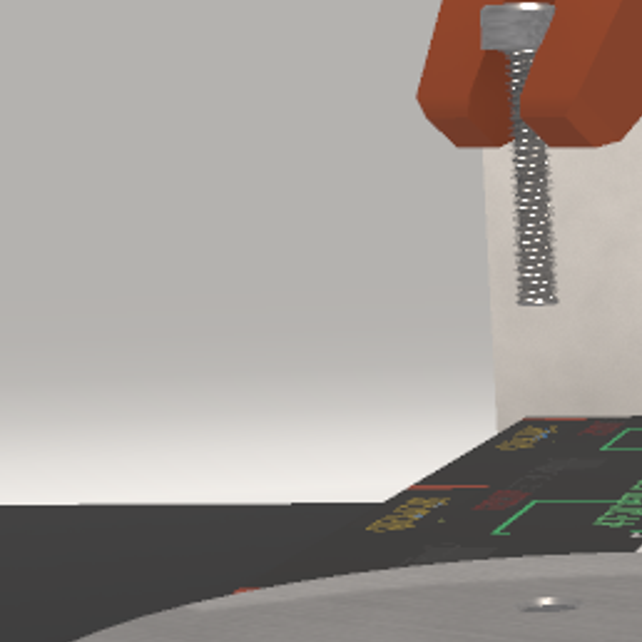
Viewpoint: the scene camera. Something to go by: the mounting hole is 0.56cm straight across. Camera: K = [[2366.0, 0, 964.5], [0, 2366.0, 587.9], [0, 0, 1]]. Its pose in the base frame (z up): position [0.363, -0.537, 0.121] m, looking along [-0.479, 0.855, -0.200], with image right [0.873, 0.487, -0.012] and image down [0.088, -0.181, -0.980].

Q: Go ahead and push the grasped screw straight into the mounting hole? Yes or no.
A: Yes. It's lined up and straight, so push it straight in.
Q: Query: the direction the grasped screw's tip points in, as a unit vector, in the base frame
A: [0.00, 0.00, -1.00]
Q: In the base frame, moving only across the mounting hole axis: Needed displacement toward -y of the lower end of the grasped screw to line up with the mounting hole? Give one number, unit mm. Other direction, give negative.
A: 0.4
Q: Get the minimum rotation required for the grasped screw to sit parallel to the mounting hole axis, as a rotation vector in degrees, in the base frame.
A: [0, 0, 0]
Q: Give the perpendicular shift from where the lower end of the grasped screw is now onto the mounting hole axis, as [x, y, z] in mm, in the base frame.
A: [0.0, -0.4, 0.0]
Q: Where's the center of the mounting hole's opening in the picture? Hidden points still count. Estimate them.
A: [548, 604]
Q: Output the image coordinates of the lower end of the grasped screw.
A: [537, 304]
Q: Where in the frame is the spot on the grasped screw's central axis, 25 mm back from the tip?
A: [524, 21]
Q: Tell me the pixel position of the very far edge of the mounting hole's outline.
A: [548, 599]
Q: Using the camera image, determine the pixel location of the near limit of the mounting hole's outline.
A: [549, 611]
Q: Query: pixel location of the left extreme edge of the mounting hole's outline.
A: [518, 606]
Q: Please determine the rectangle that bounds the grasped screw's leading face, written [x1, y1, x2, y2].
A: [516, 302, 559, 305]
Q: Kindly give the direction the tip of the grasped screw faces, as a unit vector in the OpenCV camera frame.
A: [0.01, 0.98, 0.20]
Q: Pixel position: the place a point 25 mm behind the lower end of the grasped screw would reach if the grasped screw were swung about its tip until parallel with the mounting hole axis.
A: [524, 21]
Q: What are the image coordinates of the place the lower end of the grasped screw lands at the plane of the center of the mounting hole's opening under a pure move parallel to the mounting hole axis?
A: [551, 604]
